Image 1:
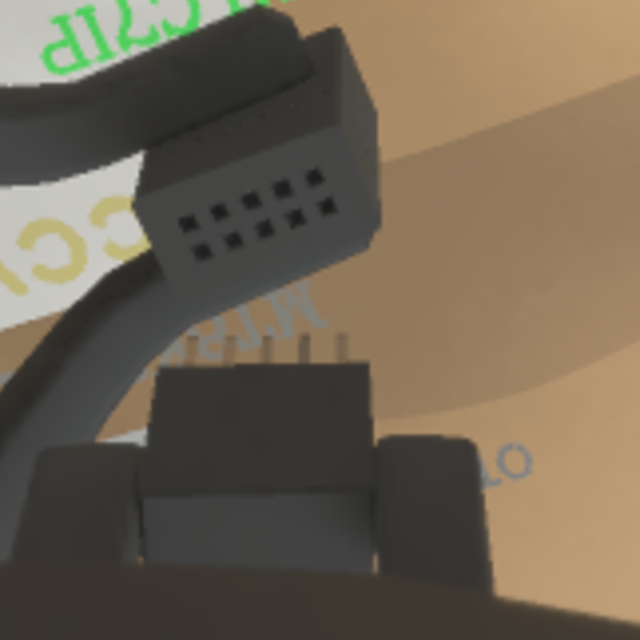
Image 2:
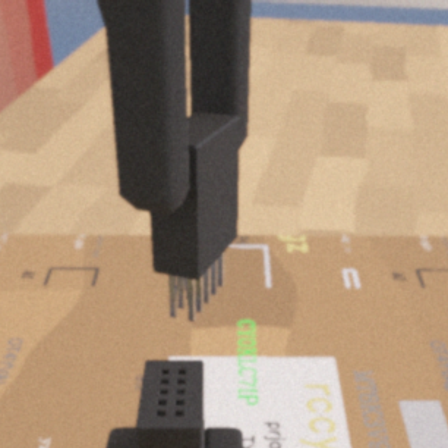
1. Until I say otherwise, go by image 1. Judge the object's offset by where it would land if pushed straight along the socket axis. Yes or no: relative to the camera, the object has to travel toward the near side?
Yes
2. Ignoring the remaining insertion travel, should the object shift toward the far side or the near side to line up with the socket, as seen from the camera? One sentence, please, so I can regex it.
It should shift toward the near side.
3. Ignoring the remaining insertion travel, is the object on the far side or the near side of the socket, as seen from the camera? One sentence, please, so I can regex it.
It is on the far side.
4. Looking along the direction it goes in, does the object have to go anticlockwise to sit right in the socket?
Yes
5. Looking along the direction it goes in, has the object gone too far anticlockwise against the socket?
No
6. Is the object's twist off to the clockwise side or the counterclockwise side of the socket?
clockwise
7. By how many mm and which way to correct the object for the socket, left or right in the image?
1.7 mm left
